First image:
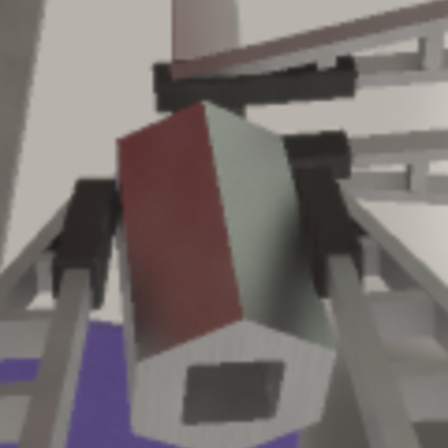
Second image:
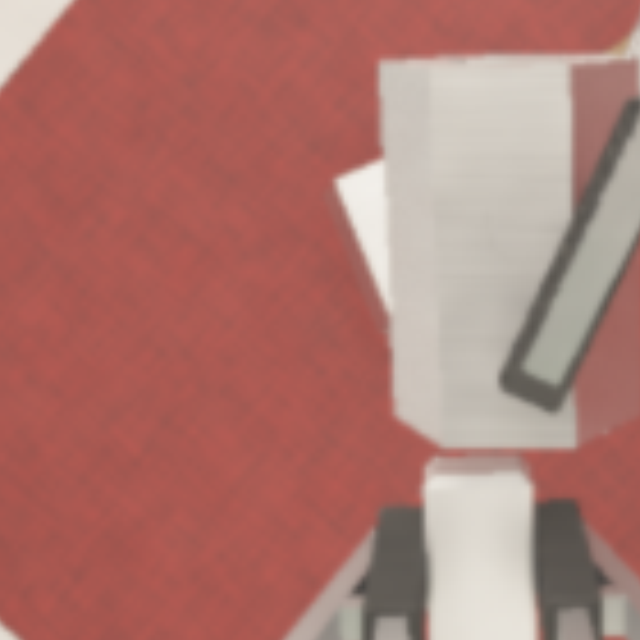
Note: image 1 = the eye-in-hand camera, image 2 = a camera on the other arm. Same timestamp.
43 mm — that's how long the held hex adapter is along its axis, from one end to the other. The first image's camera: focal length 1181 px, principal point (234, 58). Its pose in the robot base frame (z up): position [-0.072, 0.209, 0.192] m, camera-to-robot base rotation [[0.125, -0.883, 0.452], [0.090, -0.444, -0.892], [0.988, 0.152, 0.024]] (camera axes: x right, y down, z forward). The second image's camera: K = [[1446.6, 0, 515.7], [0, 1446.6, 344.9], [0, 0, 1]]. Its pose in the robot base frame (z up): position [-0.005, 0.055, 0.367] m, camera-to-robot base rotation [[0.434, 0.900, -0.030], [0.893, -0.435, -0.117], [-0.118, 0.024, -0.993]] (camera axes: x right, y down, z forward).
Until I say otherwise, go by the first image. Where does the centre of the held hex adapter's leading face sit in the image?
(195, 170)

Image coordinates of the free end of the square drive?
(212, 170)

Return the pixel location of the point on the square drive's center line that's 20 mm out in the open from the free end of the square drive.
(217, 261)

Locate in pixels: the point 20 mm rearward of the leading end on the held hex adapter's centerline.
(211, 264)

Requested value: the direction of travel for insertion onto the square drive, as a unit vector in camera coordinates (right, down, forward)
[-0.05, -0.63, 0.78]

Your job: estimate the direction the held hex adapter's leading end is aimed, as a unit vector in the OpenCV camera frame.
[-0.14, -0.62, 0.77]

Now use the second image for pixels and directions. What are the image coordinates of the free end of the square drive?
(477, 464)

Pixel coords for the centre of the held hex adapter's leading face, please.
(517, 416)

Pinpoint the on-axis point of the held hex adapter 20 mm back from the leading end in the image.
(513, 255)

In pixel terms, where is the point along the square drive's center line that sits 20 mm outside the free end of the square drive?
(471, 299)

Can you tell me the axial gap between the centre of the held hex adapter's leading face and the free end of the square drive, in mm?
5.1 mm

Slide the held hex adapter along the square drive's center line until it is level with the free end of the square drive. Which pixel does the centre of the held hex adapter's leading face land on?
(518, 458)

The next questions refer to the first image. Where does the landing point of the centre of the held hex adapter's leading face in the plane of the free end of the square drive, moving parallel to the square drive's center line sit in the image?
(195, 148)

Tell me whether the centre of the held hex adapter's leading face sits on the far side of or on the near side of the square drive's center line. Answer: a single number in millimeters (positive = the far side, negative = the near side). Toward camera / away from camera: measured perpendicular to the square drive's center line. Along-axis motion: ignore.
-5.1

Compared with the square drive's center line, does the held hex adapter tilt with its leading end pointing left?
yes

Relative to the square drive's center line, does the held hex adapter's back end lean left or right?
right

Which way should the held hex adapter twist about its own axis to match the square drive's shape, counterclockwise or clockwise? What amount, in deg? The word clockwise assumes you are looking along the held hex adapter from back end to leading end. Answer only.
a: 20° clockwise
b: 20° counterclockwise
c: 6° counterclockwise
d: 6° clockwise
c

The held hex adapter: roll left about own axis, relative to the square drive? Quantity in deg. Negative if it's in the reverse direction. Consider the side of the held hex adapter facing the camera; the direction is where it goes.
-6
